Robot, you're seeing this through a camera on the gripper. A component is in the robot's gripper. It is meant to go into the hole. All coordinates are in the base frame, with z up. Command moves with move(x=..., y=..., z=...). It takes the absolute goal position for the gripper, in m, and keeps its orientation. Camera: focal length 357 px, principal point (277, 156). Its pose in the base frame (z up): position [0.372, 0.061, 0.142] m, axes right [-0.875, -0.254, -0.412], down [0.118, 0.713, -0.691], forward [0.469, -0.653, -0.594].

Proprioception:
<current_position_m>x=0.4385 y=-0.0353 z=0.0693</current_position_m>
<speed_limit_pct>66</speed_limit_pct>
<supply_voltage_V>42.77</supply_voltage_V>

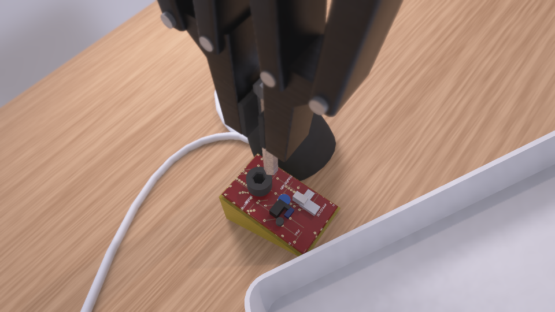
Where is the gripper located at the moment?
x=0.4385 y=-0.0353 z=0.0693
